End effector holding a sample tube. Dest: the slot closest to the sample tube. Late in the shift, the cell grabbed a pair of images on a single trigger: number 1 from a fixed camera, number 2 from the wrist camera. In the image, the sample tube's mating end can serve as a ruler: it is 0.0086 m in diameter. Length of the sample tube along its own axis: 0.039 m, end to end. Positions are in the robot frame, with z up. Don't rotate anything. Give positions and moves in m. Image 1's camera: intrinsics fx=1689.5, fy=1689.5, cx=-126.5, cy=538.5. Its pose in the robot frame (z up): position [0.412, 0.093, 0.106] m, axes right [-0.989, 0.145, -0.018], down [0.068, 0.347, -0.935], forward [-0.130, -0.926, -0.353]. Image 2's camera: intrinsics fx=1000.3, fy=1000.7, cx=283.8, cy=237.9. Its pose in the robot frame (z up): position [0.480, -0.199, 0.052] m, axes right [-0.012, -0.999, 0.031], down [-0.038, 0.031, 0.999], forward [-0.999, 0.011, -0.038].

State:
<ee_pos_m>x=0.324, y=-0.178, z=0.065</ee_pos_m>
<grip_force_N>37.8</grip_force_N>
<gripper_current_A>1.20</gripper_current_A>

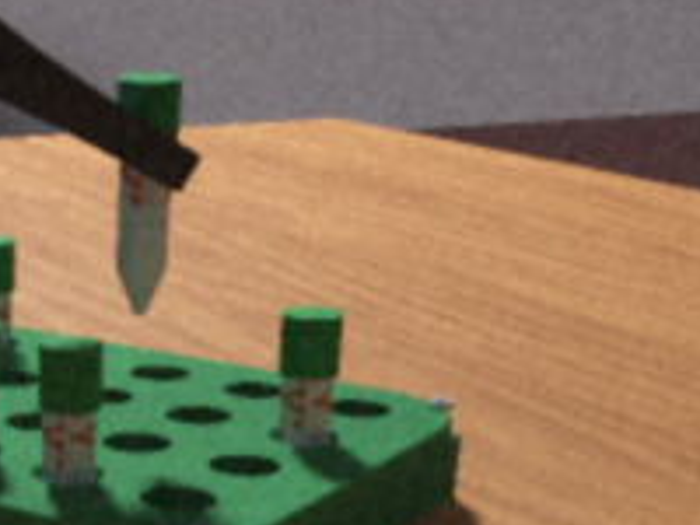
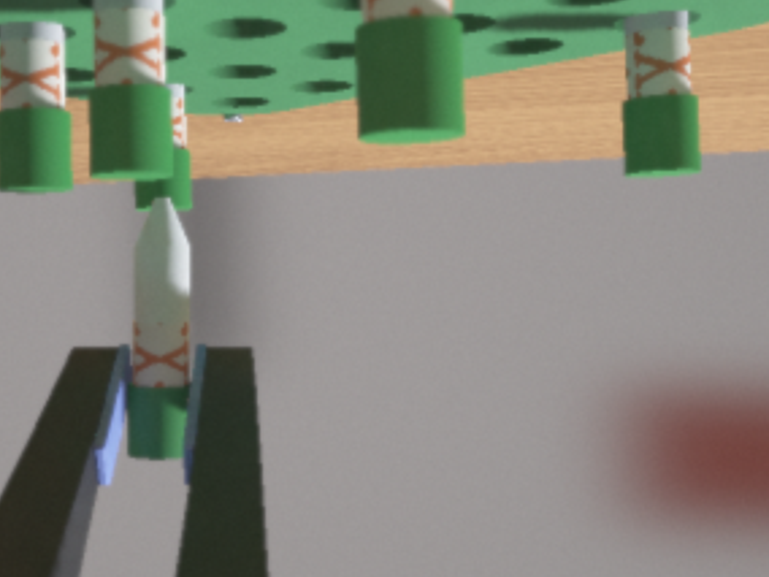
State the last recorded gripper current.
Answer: 1.20 A
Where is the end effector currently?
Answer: x=0.324, y=-0.178, z=0.065
